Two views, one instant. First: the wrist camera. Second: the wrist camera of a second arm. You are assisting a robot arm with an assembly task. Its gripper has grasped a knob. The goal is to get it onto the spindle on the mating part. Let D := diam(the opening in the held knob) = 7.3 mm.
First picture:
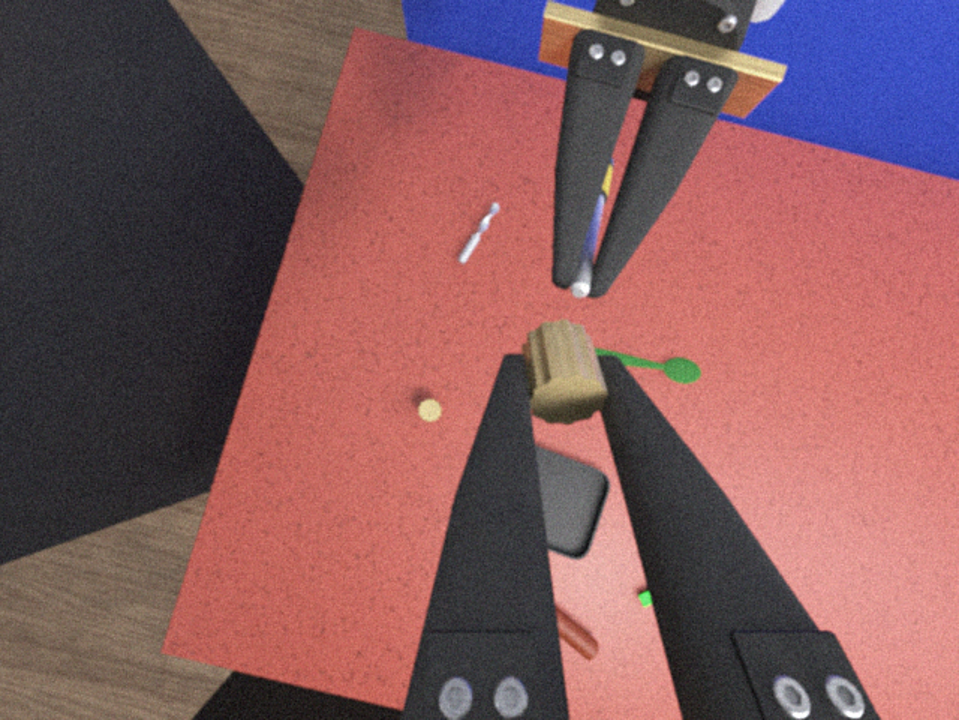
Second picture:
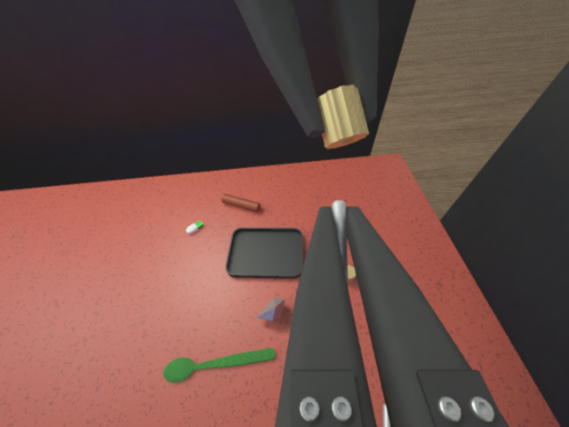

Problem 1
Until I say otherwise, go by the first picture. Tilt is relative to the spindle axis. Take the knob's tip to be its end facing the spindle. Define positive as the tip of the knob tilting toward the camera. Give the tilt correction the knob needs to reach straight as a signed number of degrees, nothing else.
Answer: 6
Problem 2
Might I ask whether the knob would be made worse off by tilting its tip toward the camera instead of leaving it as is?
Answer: No
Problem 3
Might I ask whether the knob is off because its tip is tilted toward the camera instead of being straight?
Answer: No
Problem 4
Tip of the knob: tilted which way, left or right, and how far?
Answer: 16° to the left
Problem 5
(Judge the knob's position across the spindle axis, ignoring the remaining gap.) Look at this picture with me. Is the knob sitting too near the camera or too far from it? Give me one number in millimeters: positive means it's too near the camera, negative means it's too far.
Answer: +2.5 mm
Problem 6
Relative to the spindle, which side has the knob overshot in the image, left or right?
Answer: Left
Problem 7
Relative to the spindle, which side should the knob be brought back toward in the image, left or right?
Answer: Right
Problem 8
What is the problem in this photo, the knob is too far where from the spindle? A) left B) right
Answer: A
